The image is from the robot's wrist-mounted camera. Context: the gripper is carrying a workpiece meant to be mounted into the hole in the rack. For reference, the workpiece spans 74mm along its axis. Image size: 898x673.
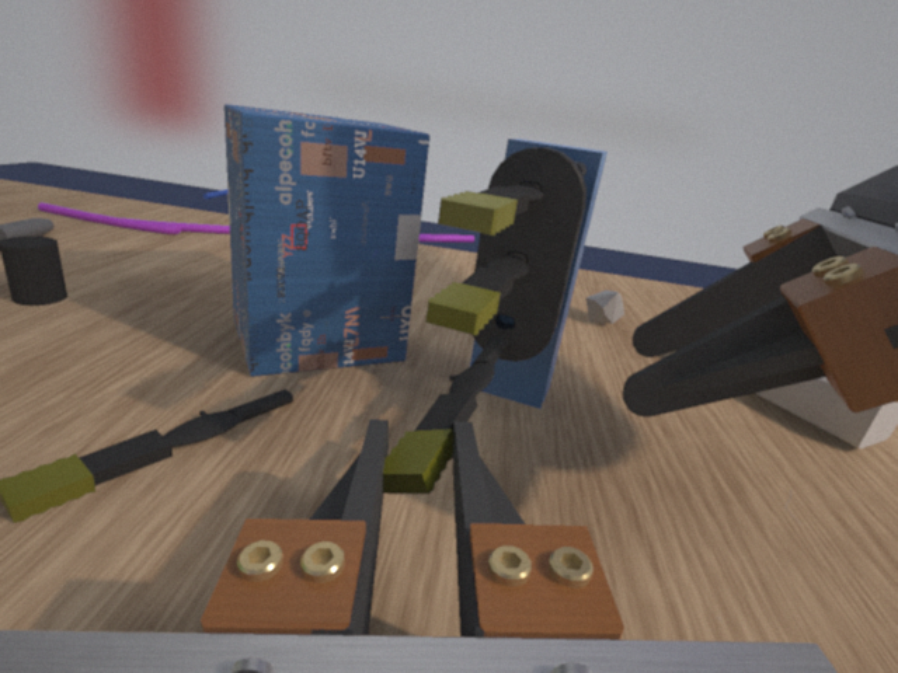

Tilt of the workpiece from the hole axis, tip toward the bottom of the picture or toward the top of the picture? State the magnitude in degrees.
Up, 2°
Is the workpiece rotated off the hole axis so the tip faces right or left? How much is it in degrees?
0°
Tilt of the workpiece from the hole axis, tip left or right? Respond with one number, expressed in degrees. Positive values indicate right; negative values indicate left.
0
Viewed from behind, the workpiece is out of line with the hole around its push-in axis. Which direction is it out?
Counterclockwise
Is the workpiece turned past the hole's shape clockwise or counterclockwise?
counterclockwise
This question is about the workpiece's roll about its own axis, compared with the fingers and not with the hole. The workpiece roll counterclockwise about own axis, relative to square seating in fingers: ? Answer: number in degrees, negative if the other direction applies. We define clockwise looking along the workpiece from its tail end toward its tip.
18
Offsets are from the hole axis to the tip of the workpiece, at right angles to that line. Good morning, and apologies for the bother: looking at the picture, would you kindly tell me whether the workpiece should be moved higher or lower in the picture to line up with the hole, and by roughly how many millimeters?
Higher, by 6 mm
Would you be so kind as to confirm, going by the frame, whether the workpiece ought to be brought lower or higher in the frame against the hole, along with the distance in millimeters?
Higher, 6 mm
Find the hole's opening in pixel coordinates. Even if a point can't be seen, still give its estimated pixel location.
(504, 322)
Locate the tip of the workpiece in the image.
(498, 341)
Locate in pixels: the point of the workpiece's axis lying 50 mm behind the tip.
(444, 420)
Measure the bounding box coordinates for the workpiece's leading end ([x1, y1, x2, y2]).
[489, 335, 507, 348]
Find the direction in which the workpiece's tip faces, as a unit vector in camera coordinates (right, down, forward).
[0.36, -0.37, 0.86]
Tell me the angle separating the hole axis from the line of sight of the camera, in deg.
23°
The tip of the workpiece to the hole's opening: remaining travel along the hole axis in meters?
0.002 m
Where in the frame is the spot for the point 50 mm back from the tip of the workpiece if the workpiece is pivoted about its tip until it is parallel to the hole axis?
(443, 415)
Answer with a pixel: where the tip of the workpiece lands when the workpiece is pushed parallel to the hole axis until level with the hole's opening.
(500, 340)
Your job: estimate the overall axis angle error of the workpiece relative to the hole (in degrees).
2°
